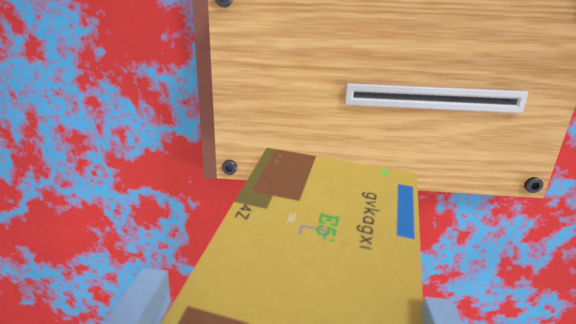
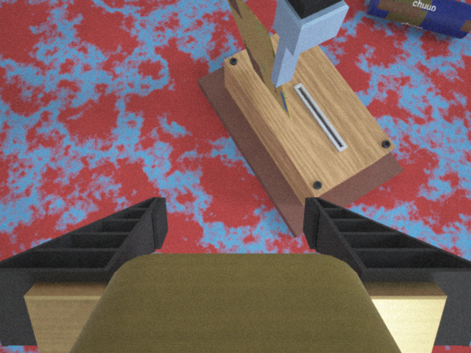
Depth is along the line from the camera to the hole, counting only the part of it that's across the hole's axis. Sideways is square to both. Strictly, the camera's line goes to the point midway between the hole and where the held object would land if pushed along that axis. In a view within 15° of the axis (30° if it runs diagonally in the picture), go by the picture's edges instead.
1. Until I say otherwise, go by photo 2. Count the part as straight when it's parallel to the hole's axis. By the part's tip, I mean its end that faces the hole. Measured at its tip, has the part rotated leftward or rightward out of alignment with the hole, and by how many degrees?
Rightward, 16.8°
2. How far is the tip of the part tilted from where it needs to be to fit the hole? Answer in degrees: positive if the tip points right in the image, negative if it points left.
+16.8°
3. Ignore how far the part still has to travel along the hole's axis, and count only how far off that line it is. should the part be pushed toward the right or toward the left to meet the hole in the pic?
toward the right
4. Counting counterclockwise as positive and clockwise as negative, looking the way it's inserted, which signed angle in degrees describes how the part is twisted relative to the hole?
-1.7°
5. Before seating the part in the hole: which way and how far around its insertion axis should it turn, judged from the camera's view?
counterclockwise 1.7°
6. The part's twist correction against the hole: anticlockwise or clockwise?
The twist correction is anticlockwise.
